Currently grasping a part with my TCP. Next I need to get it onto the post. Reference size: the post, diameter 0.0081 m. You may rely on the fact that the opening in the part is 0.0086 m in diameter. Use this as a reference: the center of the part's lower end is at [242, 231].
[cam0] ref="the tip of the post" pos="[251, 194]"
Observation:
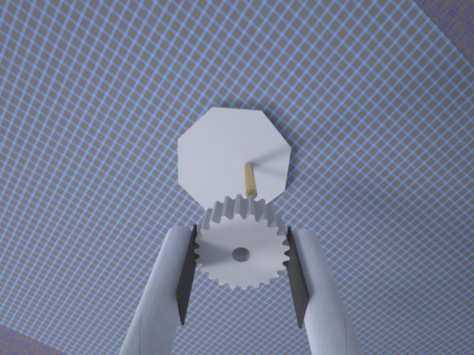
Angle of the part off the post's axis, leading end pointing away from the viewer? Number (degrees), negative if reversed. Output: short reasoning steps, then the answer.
If it were straight, the part would be seen about 33° from end-on
It's seen about 37° from end-on
Its tail end leans 37 - 33 = 4° away from the viewer, so its leading end points toward the viewer
=> -4
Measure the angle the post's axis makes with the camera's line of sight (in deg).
24
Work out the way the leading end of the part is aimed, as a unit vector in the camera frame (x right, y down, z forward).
[0.05, -0.40, 0.91]
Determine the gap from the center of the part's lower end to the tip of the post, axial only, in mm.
43.7
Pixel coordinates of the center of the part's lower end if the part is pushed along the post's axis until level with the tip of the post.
[241, 196]
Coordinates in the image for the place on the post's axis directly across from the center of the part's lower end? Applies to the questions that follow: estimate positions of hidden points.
[255, 229]
